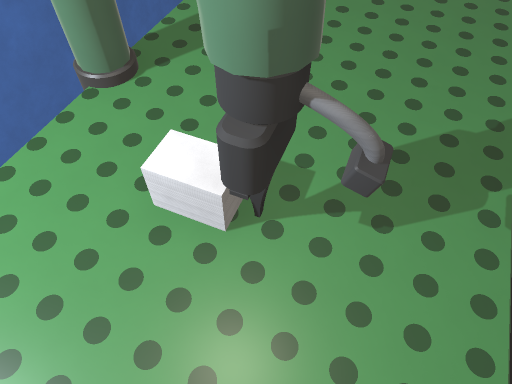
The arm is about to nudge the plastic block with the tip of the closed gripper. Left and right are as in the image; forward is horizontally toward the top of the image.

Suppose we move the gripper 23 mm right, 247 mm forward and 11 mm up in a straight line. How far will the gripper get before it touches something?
All the way
